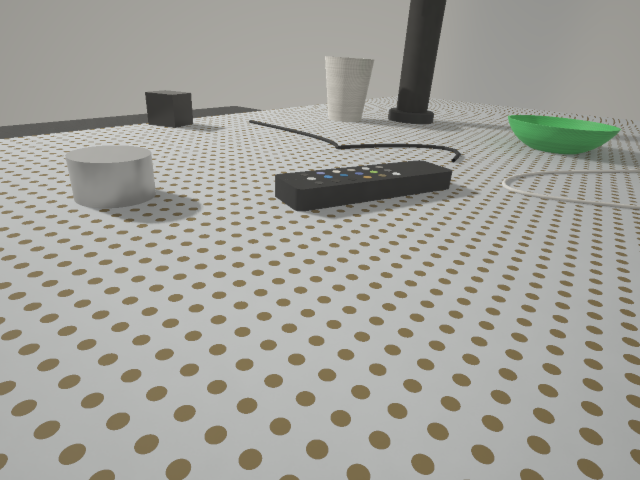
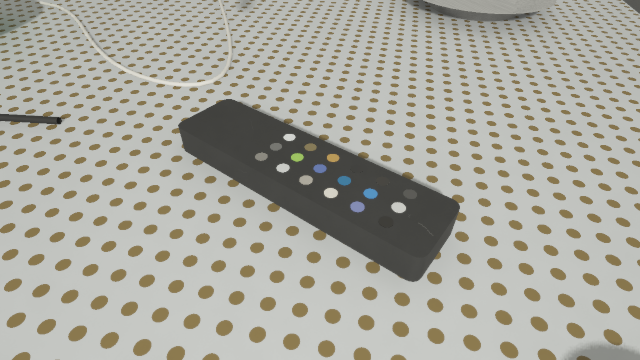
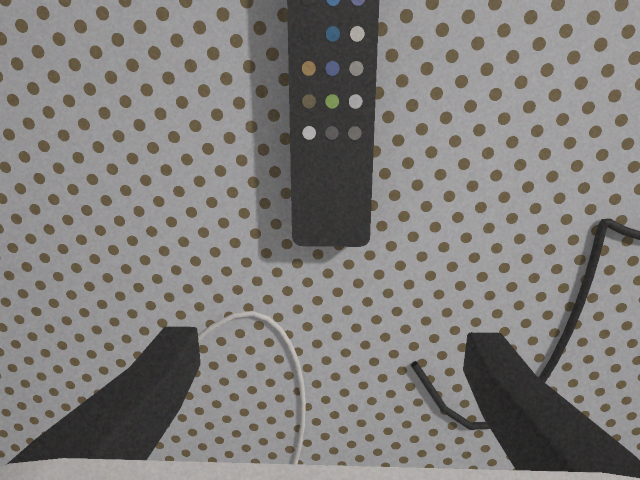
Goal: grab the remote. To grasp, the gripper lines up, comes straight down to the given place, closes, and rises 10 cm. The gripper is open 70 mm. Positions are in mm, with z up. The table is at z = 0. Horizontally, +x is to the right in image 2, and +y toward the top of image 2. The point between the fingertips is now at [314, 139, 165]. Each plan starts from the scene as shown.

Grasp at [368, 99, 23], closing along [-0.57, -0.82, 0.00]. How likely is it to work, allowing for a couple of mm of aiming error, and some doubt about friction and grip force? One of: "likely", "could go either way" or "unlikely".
unlikely

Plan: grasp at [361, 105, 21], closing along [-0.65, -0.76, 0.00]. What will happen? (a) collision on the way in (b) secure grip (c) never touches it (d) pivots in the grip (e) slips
c

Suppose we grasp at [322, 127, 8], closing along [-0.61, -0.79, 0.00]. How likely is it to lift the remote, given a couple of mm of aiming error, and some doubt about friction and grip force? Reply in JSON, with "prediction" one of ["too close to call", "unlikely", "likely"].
{"prediction": "likely"}
